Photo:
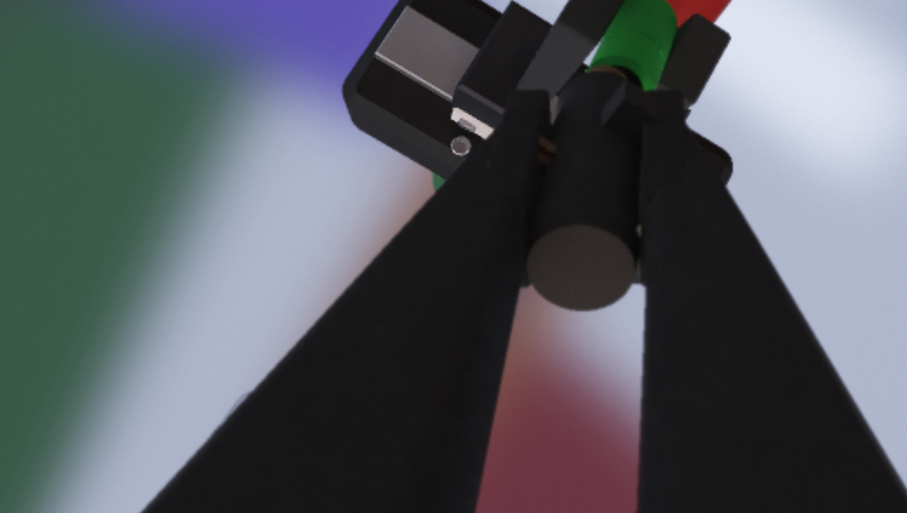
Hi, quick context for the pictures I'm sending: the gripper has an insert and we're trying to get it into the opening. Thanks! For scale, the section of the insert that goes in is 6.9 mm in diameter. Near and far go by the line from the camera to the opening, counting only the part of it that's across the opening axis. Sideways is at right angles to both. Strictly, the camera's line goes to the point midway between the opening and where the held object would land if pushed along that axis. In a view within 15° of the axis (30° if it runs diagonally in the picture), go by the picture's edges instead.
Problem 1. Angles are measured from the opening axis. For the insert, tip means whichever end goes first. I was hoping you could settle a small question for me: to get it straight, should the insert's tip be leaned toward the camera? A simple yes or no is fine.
Yes
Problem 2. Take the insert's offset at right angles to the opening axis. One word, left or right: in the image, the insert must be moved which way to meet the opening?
right
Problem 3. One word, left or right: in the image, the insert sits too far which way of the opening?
left
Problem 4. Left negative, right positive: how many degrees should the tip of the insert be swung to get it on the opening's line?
8°
